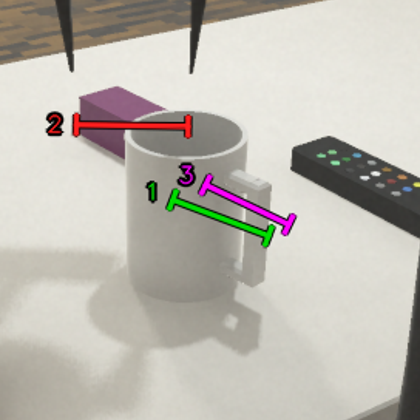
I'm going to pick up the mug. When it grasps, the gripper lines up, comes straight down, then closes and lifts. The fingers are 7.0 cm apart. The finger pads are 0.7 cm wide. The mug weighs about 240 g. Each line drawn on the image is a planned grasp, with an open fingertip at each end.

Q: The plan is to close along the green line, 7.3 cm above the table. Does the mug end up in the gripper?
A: No
